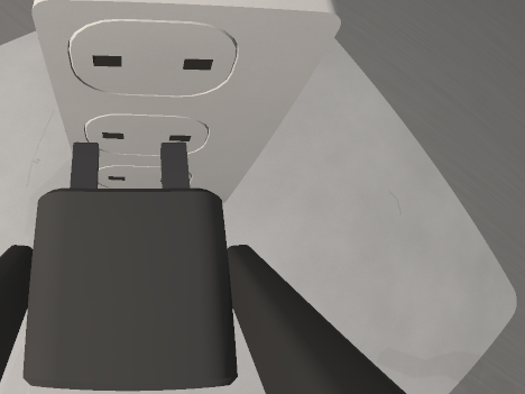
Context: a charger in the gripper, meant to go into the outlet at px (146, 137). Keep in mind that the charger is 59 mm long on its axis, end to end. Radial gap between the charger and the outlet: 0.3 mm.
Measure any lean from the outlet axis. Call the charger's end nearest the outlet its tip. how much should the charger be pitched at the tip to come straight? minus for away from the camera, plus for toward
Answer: +8°
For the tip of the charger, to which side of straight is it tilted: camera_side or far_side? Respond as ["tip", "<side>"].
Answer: ["tip", "far_side"]
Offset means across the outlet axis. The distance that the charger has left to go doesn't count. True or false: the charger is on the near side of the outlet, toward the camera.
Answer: True
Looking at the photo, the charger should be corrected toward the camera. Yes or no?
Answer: No
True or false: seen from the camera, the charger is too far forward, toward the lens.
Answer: True
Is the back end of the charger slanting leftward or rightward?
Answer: It slants rightward.
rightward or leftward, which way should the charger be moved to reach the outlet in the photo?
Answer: rightward
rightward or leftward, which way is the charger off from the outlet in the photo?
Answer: leftward
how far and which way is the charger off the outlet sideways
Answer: 5 mm left
